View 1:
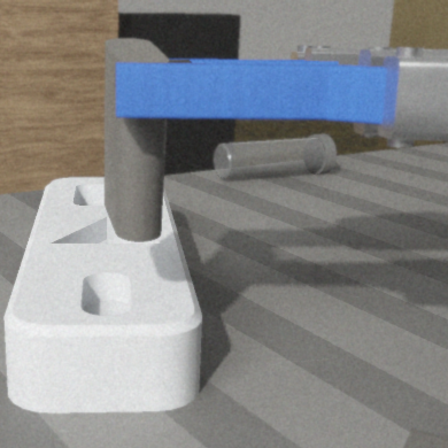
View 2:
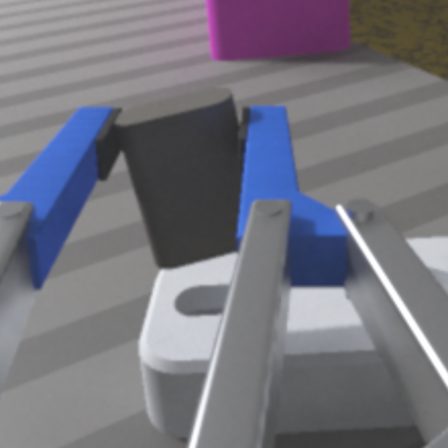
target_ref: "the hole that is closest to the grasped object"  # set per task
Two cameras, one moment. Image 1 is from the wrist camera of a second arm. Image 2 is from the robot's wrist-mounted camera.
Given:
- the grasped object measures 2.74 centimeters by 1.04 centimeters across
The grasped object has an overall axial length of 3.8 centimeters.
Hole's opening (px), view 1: (106, 292)
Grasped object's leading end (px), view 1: (131, 217)
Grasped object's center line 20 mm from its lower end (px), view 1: (133, 134)
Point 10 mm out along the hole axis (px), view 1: (106, 253)
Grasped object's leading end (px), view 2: (210, 246)
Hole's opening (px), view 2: (229, 298)
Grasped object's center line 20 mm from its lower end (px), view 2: (191, 174)
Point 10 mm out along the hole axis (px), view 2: (226, 265)
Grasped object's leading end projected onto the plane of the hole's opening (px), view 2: (217, 315)
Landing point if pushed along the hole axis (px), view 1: (130, 296)

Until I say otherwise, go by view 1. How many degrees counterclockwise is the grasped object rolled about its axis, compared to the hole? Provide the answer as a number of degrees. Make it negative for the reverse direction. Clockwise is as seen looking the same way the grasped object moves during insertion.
9

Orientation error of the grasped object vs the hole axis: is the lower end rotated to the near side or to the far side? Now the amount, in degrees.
8 degrees to the far side

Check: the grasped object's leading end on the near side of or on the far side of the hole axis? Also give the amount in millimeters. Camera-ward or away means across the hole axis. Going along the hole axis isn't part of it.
2.6 mm to the near side

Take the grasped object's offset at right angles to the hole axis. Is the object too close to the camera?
Yes.

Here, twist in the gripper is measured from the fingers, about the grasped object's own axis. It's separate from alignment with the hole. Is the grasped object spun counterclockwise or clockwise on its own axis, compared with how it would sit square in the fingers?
Counterclockwise

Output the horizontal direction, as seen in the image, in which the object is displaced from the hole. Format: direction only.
right

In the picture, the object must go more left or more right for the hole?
More left

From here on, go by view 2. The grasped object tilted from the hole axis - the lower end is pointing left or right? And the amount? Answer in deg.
8 degrees right

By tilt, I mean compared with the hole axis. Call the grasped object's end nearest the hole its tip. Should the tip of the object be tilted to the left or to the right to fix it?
The tip should be tilted to the left.
